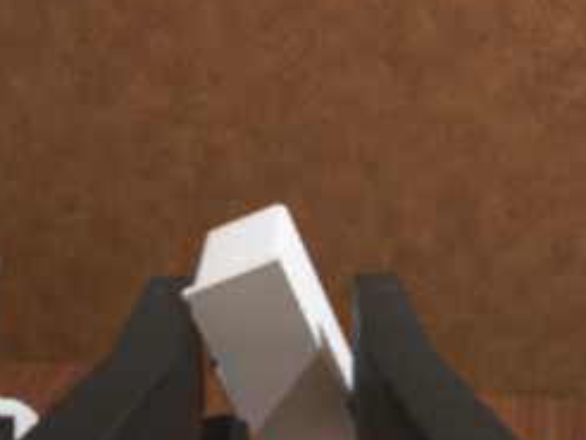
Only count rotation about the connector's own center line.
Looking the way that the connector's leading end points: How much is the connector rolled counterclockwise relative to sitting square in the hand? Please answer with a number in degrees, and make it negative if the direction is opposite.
+21.7
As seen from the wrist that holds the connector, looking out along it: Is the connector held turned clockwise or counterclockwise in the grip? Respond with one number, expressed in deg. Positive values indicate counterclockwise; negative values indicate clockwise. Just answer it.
+21.7
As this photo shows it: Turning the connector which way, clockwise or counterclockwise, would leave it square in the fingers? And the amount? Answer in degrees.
21.7° clockwise
